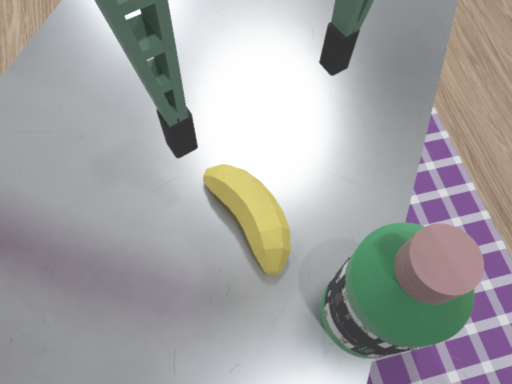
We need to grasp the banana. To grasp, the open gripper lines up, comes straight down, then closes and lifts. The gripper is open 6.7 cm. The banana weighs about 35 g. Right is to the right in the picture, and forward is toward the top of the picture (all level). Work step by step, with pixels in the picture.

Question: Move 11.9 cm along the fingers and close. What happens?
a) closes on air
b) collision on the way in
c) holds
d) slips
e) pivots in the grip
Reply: Open fingertips: (212, 235) and (294, 185)
Their height above the table: 0.7 cm
Way in: clear.
The fingers overlap it by 1.8 cm from their tips.
Width at the pads: 2.9 cm
Once gripped, the pads press on it head-on.
Weight: about 35 g
Center of mass: (251, 208), 0.3 cm horizontally from the middle of where it's gripped
The pads can hold that.
Answer: c
